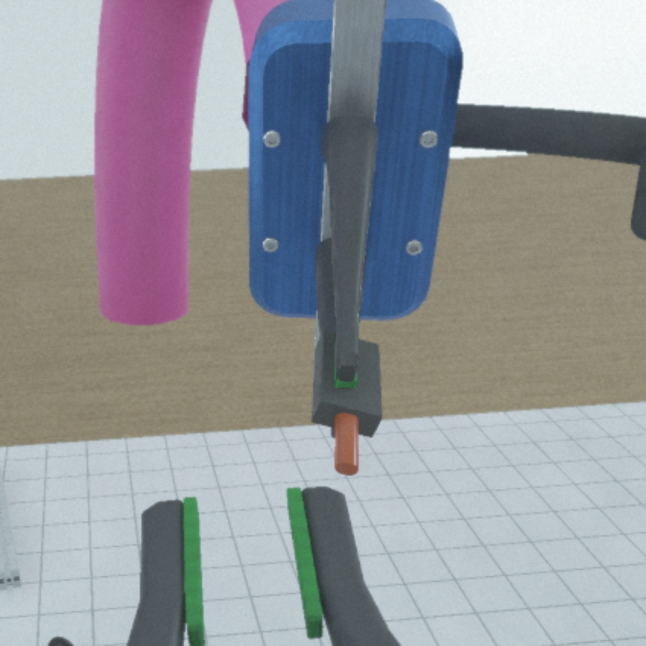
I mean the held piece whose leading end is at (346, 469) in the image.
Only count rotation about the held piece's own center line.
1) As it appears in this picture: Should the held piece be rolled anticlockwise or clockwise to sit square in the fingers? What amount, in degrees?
anticlockwise, 15°
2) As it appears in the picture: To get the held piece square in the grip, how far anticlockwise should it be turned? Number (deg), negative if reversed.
+15
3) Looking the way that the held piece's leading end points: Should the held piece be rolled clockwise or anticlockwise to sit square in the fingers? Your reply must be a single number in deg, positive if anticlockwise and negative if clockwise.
-15
